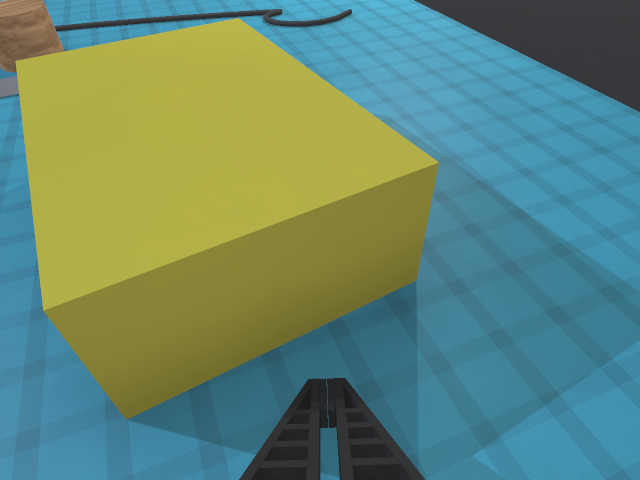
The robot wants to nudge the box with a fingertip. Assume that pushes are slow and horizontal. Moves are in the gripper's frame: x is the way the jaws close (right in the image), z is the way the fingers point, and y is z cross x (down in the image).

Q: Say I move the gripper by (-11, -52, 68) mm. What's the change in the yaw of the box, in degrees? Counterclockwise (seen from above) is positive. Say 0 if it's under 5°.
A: 11

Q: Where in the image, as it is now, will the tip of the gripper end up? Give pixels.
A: (300, 230)

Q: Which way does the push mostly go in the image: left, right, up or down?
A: up

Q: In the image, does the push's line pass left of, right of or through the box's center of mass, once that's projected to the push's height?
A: Right of it

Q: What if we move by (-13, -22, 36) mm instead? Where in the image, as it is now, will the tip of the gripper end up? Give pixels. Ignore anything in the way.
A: (294, 303)

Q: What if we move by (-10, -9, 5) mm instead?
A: (298, 357)
